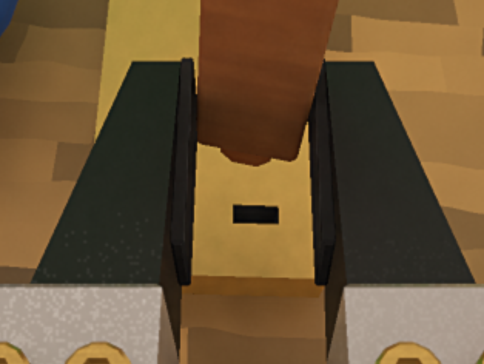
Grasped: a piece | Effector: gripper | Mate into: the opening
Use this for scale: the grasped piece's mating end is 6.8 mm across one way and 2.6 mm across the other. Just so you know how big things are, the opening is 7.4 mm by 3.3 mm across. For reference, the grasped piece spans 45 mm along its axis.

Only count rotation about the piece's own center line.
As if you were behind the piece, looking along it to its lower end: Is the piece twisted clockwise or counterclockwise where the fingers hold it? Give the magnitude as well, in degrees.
10° clockwise

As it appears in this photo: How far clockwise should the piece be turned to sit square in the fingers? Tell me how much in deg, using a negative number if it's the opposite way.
-10

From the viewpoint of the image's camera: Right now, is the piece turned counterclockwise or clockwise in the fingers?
clockwise

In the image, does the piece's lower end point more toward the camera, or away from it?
away
